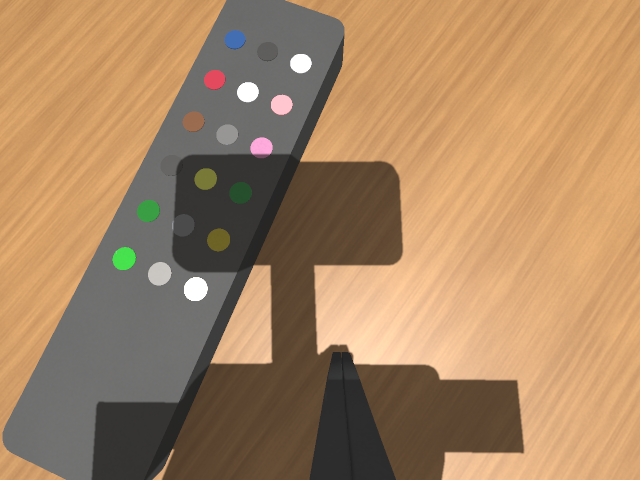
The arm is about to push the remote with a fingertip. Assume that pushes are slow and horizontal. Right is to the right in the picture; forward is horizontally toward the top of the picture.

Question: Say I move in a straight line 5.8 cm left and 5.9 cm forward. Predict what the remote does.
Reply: It slides along with almost no turn.

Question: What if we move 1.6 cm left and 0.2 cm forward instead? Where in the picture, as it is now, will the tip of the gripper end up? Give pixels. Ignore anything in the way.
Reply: (289, 355)

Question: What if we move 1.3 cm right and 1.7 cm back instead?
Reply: (383, 418)

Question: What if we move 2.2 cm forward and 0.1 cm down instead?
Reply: (340, 291)

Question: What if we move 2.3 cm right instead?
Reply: (414, 360)
